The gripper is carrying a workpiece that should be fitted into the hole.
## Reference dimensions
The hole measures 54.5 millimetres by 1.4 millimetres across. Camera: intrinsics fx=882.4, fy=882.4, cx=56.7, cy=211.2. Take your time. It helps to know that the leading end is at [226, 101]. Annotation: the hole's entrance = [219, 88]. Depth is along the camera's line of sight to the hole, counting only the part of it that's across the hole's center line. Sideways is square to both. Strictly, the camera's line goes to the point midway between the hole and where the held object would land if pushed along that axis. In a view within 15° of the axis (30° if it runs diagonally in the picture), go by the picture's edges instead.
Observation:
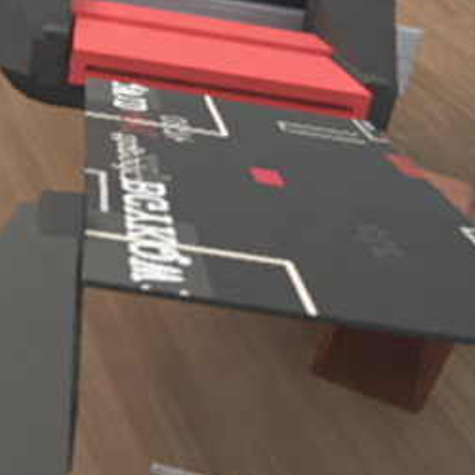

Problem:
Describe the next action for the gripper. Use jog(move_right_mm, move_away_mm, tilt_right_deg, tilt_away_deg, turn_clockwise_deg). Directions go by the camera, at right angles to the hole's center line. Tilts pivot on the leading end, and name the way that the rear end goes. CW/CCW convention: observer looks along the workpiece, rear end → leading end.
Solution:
jog(0.0, 0.0, 0, 0, 0)
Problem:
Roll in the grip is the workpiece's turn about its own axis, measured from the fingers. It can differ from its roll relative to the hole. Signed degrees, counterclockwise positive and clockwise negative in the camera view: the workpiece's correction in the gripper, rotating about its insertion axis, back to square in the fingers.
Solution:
5°
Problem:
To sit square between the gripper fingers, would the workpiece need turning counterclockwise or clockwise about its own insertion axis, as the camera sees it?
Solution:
Counterclockwise
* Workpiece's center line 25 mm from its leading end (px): [248, 141]
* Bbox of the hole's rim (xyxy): [89, 64, 349, 112]
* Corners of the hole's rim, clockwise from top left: [90, 64], [349, 105], [347, 112], [89, 71]
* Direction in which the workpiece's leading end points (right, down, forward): [0.03, -0.37, 0.93]
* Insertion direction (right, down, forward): [0.04, -0.37, 0.93]
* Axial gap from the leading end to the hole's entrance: 1.0 cm
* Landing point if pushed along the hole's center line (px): [219, 88]
